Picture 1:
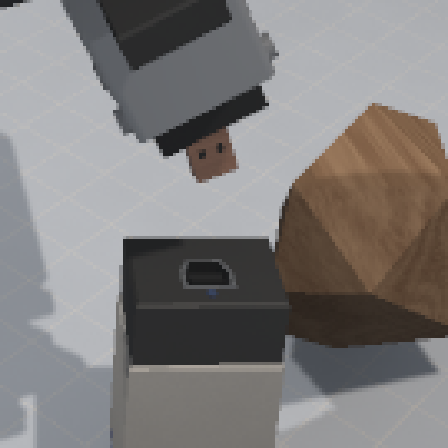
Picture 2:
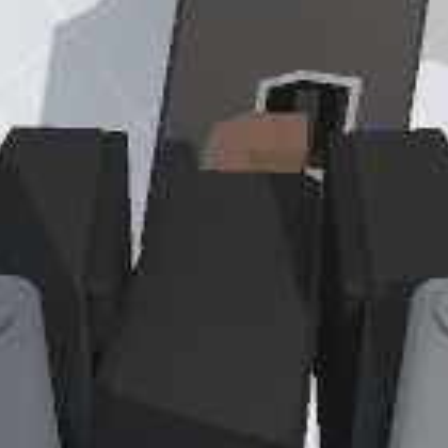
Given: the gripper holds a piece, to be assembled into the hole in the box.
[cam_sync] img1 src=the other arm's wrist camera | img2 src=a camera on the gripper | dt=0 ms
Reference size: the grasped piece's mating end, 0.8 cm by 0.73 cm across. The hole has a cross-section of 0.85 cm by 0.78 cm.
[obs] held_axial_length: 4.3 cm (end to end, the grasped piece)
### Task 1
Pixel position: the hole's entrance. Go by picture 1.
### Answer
(206,273)
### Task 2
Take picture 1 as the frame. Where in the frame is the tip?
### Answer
(213,168)
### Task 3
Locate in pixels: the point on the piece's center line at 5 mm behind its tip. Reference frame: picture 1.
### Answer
(206,145)
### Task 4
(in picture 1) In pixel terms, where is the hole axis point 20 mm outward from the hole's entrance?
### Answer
(215,184)
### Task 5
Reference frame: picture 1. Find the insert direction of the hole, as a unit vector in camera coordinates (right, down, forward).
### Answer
[-0.04, 0.86, 0.51]
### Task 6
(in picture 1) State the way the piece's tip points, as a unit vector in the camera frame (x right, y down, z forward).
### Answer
[0.29, 0.83, 0.48]
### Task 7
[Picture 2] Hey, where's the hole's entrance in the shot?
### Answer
(303,124)
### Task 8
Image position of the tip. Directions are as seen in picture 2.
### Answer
(260,155)
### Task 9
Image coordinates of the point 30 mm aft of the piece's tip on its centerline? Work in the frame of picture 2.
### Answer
(211,387)
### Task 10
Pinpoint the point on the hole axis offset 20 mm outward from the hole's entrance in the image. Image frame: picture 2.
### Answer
(308,160)
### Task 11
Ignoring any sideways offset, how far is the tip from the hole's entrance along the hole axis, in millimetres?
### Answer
21.3 mm
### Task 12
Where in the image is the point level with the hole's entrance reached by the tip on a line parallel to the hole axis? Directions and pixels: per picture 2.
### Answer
(263,117)
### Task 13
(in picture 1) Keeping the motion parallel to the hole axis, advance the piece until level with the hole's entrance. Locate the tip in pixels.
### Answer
(204,262)
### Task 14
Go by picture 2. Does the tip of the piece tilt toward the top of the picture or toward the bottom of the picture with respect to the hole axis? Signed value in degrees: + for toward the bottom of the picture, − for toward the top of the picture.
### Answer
-18
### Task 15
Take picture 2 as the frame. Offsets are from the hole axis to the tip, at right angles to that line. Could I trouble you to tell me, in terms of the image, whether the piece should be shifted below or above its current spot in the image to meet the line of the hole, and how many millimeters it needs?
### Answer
Below, 0.6 mm
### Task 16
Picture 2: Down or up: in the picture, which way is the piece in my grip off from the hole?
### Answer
up
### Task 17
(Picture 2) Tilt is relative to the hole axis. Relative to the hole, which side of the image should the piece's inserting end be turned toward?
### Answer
Left
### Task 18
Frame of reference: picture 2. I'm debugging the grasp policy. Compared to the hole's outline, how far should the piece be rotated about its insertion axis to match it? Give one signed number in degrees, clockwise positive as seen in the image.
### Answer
8°
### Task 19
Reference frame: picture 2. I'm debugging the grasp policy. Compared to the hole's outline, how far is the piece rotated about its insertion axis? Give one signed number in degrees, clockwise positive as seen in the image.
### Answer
-8°
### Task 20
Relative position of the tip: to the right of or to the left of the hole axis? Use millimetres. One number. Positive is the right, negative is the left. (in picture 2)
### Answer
-3.8
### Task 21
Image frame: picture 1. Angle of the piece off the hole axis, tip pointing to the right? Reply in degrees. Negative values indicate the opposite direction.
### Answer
+19
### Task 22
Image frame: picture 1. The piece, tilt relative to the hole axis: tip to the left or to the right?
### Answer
Right
